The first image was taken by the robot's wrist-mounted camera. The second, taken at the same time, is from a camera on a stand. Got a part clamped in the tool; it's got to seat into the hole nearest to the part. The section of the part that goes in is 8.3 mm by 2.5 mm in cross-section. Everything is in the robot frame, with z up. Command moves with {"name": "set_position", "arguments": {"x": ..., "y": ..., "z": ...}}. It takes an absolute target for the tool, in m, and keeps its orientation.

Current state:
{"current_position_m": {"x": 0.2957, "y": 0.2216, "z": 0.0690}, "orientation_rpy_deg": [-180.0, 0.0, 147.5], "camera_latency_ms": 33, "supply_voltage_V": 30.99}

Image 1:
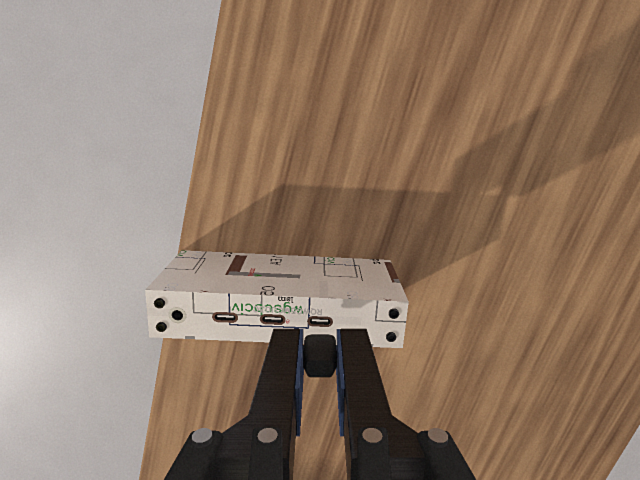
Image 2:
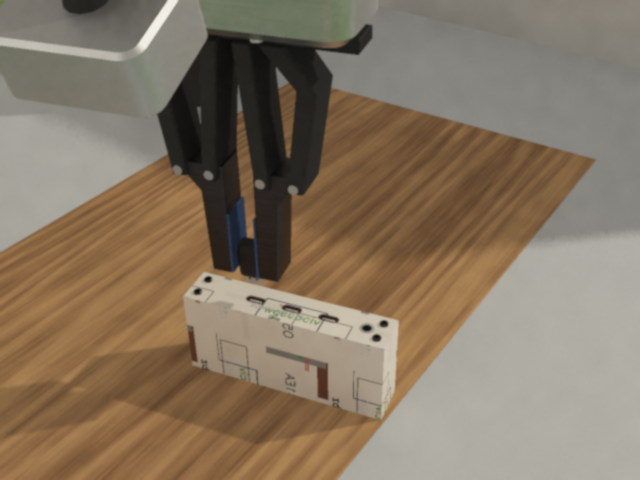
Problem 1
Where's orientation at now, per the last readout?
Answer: [-180.0, 0.0, 147.5]
